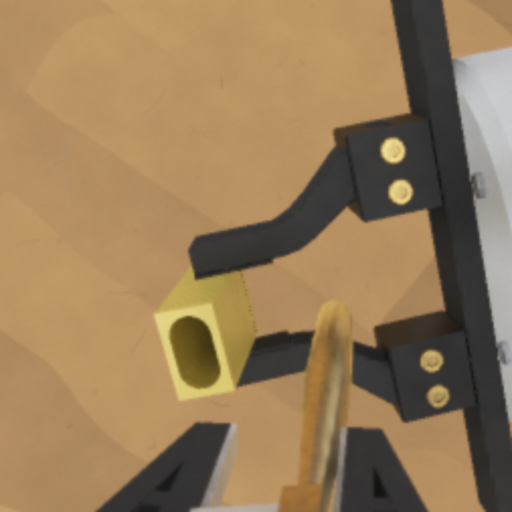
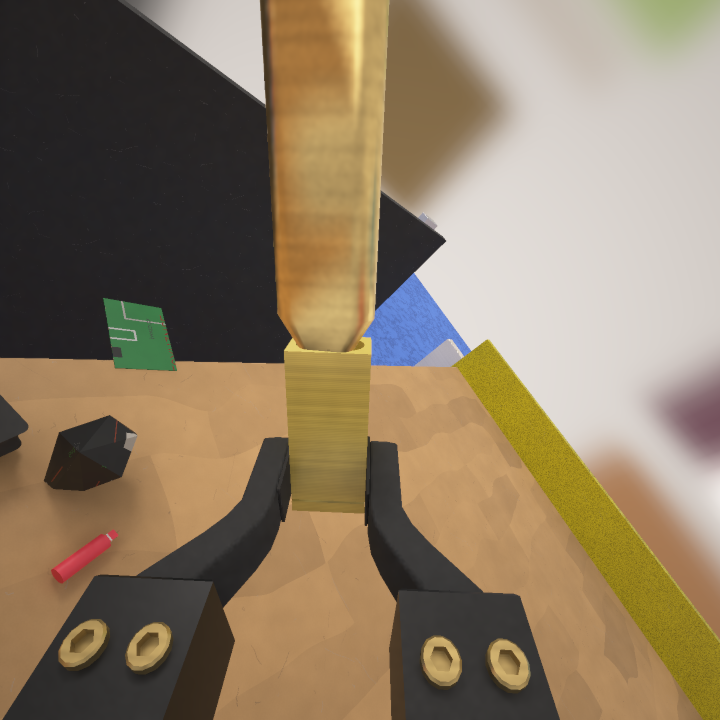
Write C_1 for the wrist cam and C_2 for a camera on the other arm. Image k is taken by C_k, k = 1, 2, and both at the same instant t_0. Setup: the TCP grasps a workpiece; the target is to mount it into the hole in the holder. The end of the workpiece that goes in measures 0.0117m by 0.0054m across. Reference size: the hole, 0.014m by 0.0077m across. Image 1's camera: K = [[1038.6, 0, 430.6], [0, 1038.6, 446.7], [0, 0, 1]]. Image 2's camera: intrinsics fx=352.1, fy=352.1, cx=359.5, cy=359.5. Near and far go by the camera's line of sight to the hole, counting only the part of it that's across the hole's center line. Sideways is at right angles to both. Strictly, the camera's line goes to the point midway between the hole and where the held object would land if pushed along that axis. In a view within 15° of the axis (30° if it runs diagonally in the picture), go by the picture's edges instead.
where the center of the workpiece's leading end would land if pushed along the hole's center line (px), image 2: [326, 410]

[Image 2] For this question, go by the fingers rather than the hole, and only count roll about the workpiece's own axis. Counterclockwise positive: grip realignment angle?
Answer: -6°

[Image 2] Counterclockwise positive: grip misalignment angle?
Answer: +6°
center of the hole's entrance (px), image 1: [194, 353]
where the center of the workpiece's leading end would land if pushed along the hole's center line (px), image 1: [339, 313]
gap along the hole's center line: 9.0 mm
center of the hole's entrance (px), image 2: [330, 343]
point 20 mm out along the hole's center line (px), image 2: [330, 240]
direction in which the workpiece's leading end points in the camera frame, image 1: [-0.04, -0.38, 0.92]
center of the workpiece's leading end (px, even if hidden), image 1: [337, 327]

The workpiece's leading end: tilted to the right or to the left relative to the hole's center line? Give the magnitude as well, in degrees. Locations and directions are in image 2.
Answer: 0 degrees
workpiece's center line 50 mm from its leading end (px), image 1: [321, 435]

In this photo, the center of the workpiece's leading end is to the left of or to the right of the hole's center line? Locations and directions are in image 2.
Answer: left

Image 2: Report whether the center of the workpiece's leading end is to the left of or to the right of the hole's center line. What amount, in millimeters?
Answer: left, 0.7 mm
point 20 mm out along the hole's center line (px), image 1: [174, 389]

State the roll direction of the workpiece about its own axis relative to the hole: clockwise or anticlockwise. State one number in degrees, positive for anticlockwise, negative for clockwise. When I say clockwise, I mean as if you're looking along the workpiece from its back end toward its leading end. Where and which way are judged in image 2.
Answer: -7

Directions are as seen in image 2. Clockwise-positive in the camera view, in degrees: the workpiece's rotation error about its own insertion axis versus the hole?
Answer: 7°
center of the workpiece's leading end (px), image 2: [326, 346]

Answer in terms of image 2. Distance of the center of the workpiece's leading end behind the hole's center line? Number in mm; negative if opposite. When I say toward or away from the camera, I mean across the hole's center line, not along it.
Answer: -27.2
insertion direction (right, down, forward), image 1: [-0.04, -0.38, 0.92]
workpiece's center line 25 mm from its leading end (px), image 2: [324, 104]
